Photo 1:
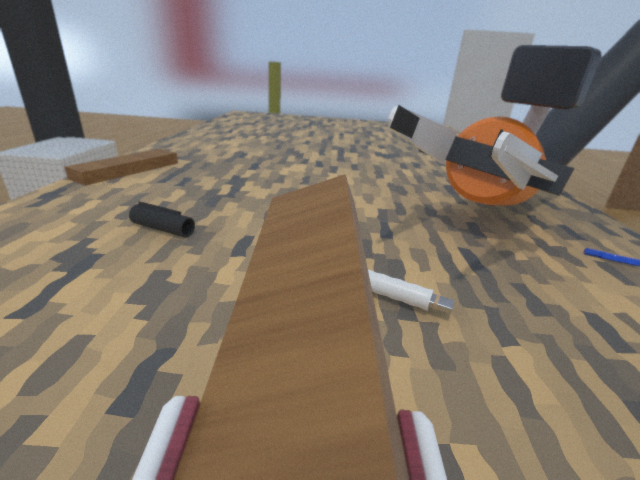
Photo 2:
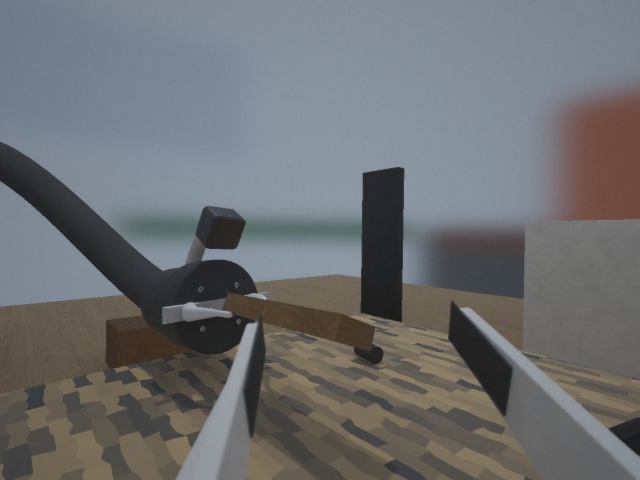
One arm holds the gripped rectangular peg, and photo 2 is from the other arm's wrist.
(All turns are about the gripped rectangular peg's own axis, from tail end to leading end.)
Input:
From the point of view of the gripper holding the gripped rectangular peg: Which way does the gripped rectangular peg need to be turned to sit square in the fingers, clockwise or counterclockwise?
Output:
clockwise
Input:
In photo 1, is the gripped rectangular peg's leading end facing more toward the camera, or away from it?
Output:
away
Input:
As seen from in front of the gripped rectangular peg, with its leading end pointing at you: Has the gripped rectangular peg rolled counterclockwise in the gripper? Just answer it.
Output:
no
